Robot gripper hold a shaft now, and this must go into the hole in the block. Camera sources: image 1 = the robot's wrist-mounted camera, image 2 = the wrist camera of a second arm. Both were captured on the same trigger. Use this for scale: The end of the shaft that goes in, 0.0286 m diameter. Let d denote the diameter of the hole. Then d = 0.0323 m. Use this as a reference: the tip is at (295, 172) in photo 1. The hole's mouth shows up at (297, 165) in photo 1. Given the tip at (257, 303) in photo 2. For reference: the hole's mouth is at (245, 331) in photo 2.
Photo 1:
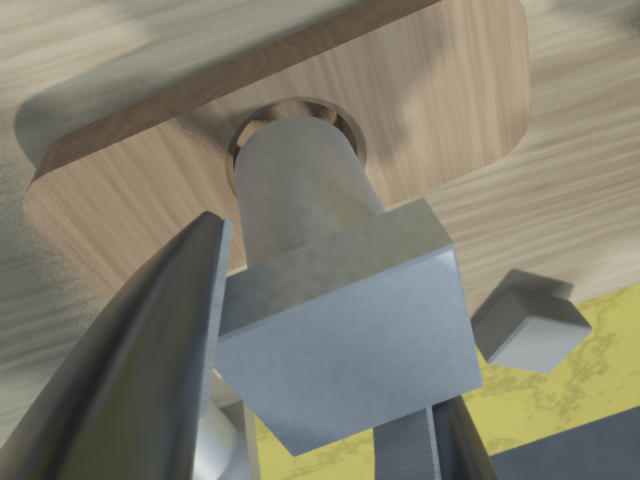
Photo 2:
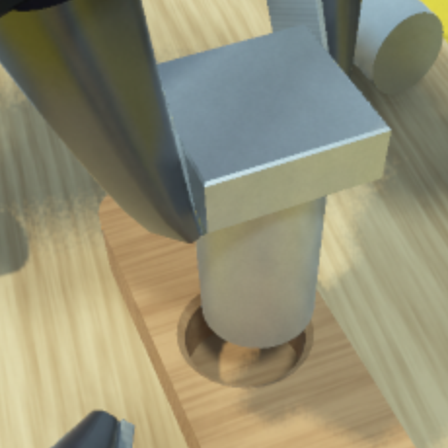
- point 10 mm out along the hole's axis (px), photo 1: (304, 186)
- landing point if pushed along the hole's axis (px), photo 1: (289, 154)
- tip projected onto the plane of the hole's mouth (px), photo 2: (257, 325)
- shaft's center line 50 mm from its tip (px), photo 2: (258, 129)
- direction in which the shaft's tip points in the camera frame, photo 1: [-0.20, -0.63, 0.75]
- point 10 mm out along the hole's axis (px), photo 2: (245, 306)

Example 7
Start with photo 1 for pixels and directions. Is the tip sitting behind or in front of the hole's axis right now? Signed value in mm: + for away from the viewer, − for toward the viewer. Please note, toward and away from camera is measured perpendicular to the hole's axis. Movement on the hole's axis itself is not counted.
-4

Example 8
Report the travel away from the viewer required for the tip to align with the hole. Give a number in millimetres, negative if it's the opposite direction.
+4
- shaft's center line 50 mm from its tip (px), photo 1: (348, 335)

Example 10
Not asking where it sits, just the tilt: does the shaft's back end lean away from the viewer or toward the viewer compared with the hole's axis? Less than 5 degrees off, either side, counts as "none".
none

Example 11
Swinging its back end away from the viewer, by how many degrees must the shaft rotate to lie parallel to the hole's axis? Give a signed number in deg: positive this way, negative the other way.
-1

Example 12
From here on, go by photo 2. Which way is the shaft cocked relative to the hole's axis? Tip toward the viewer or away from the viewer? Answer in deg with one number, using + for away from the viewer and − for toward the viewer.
0

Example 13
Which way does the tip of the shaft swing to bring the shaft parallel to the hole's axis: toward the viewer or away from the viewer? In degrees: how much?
0 degrees
